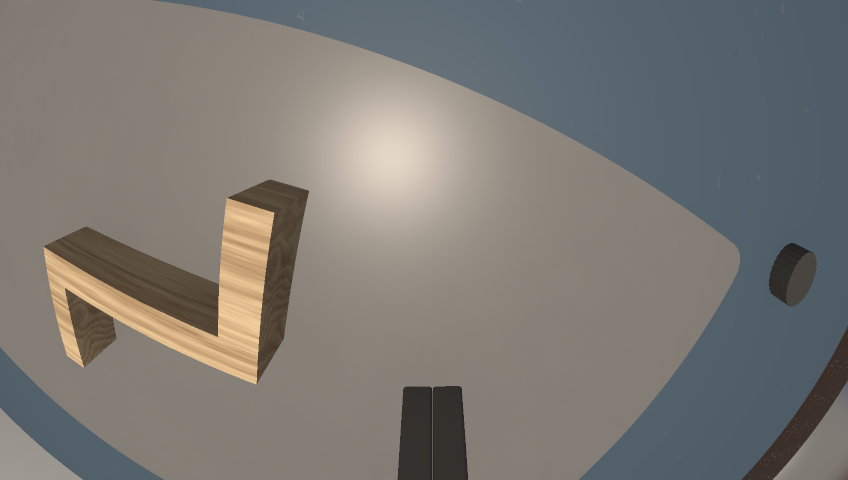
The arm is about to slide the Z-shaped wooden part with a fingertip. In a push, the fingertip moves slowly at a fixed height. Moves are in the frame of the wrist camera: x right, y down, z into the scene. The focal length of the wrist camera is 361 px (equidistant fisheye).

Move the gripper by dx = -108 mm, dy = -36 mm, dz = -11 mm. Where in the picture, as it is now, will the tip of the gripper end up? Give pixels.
[159, 295]

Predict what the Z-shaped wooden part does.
It slides along with almost no turn.
